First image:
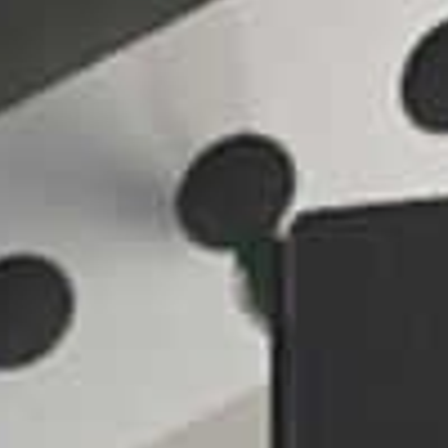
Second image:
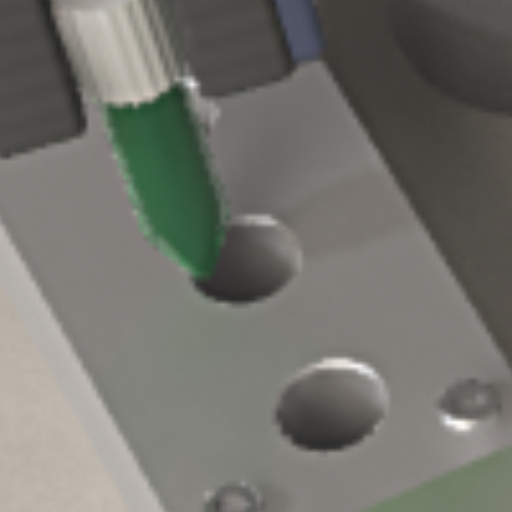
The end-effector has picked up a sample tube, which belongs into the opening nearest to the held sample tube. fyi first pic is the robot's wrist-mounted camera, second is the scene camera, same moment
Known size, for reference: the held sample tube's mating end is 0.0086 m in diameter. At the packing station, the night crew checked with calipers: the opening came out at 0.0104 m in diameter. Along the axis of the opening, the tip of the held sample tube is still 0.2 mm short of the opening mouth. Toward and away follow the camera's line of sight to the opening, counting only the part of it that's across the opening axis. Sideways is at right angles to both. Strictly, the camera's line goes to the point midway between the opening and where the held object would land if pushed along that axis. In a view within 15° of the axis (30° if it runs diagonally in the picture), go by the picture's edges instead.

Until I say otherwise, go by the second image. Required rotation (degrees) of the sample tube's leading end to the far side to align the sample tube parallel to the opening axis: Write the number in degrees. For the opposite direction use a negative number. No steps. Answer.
0
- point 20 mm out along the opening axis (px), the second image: (200, 120)
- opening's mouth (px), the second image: (244, 260)
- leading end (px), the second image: (203, 270)
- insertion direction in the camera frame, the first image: [-0.31, -0.51, 0.80]
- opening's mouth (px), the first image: (236, 193)
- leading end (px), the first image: (243, 235)
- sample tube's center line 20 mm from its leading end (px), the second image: (155, 132)
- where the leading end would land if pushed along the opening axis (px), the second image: (204, 271)
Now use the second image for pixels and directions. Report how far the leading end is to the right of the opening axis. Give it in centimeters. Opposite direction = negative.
-0.4
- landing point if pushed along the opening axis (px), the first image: (242, 234)
